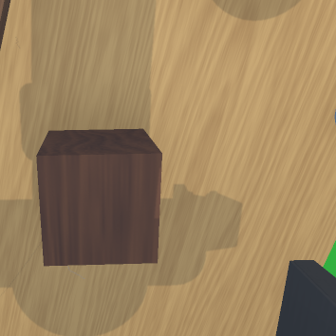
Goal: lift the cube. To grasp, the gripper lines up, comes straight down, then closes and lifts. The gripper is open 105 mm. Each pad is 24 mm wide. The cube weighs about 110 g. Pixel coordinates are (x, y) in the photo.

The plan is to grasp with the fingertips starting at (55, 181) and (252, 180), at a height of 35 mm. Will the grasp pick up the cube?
No
